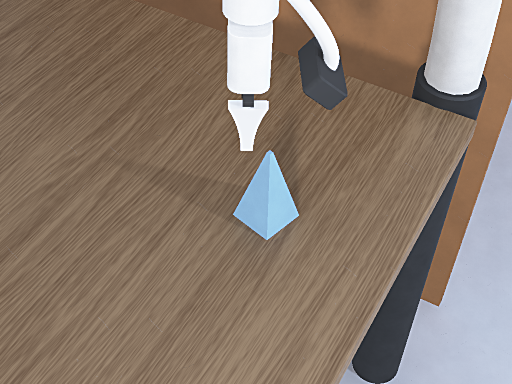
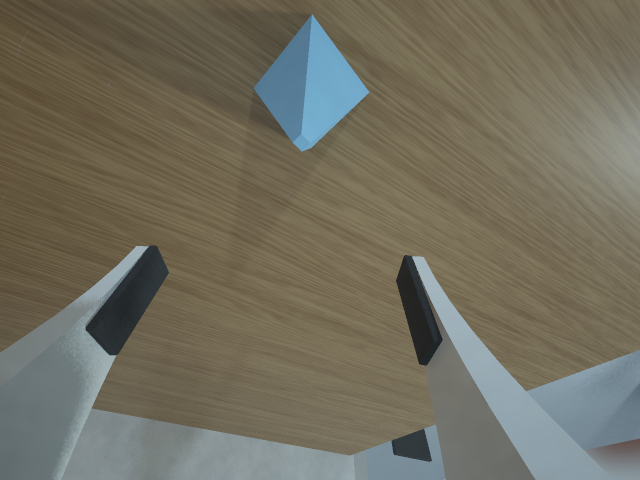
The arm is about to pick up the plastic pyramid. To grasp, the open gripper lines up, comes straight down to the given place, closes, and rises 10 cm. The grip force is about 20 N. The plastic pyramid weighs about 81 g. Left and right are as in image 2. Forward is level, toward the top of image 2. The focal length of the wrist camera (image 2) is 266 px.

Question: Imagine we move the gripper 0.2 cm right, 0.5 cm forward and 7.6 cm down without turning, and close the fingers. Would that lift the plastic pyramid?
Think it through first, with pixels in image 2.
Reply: Open fingertips: (233, 150) and (373, 156)
Their height above the table: 5.4 cm
Way in: clear.
The fingers overlap it by 0.9 cm from their tips.
They meet a corner or a slope.
That's too steep for friction to hold.
Answer: No.
